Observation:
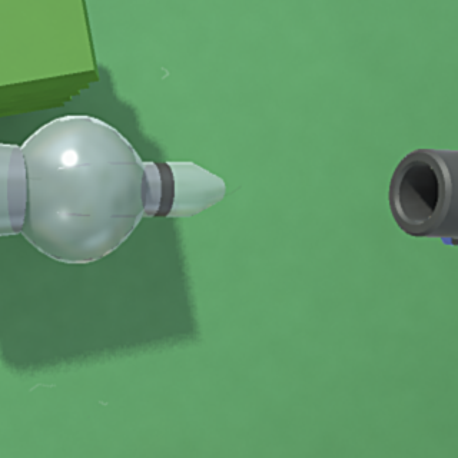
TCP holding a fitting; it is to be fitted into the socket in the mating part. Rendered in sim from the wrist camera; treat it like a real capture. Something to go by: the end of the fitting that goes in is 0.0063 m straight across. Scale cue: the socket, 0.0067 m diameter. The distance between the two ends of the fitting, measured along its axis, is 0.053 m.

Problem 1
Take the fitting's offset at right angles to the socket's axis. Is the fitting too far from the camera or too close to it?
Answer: Too far from the camera, by 5.6 mm.

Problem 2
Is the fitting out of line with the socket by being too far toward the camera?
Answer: No

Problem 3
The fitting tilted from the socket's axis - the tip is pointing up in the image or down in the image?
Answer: up

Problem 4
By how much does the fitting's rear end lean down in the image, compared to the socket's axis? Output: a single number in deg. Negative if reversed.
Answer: 2.1
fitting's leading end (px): (220, 189)
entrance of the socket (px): (415, 192)
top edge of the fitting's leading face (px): (220, 178)
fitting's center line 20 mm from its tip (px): (54, 189)
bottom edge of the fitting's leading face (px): (219, 200)
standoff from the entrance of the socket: 21.1 mm
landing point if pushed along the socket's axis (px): (383, 195)
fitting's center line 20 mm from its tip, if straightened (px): (55, 183)
